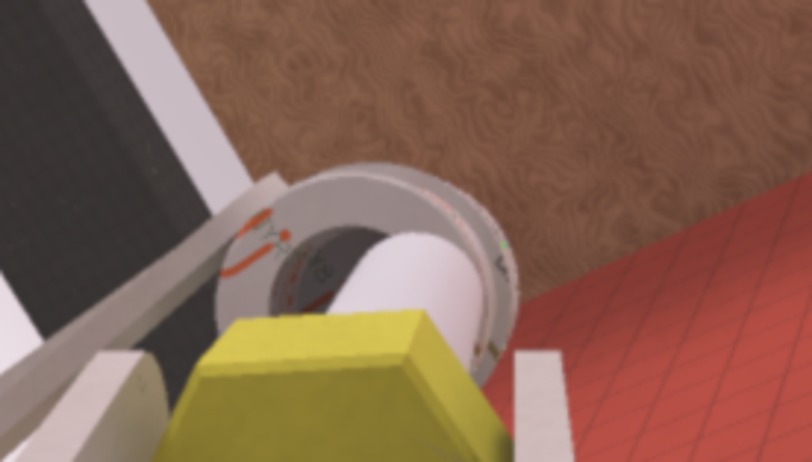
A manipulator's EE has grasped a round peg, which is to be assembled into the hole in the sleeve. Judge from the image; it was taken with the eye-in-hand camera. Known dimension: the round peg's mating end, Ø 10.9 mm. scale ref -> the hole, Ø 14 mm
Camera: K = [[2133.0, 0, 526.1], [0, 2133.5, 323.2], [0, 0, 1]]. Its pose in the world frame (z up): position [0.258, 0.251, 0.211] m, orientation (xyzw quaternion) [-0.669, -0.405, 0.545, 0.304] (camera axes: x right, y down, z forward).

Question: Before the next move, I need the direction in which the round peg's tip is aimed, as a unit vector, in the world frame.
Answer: [-0.99, 0.06, -0.08]
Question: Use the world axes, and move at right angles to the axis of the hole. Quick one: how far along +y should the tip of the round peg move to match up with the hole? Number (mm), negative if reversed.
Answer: -6
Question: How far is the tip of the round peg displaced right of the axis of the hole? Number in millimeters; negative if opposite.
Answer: 6
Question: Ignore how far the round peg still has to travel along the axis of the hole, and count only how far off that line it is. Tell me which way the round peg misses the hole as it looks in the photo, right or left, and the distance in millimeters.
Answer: Right, 6 millimeters
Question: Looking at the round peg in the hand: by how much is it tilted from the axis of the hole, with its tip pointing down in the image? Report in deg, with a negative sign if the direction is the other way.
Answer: -8
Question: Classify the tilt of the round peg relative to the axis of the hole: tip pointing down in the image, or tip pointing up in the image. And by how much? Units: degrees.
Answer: up, 8°
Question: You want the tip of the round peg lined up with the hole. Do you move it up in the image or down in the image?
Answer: down
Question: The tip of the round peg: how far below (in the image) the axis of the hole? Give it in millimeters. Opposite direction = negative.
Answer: -1
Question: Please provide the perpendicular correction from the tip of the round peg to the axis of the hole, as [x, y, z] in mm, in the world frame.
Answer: [-0.4, -5.6, 2.0]
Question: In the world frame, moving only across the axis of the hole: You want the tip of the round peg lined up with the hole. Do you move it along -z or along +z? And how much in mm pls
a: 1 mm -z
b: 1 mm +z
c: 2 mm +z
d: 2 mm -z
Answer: c
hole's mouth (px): (351, 308)
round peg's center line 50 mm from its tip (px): (358, 436)
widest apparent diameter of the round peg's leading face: 134 px
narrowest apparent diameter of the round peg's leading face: 131 px
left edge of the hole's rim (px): (268, 308)
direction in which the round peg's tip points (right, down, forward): [0.02, -0.17, 0.99]
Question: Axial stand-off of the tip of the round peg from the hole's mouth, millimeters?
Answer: Can't tell exactly from nearly end-on: about 0 to 11 mm. A look from the side would help.
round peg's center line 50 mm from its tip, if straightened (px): (356, 324)
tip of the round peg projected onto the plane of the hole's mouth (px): (421, 297)
